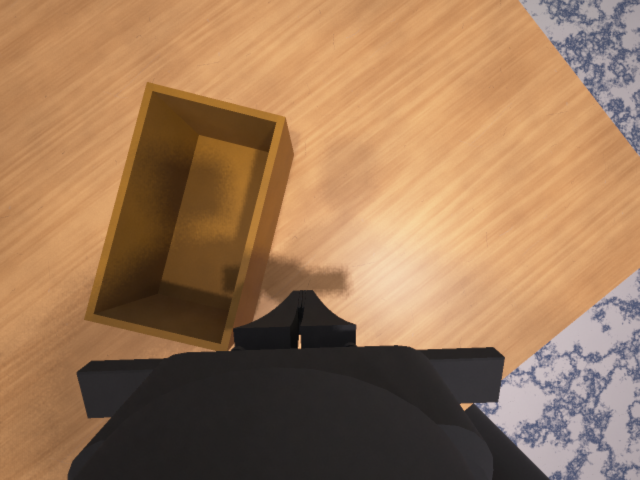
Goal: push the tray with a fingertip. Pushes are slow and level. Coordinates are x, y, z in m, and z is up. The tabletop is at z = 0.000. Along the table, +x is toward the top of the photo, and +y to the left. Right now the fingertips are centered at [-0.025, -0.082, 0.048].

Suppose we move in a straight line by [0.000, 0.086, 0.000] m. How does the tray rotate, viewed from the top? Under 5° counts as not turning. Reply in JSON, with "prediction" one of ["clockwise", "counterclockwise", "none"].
{"prediction": "clockwise"}

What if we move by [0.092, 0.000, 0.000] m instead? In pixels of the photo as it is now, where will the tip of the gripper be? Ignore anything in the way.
[303, 136]

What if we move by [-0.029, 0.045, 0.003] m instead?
[217, 358]

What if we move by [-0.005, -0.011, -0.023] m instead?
[322, 301]

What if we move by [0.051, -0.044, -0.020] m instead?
[373, 215]

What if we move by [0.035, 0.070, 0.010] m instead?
[163, 238]

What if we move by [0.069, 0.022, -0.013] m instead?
[268, 182]
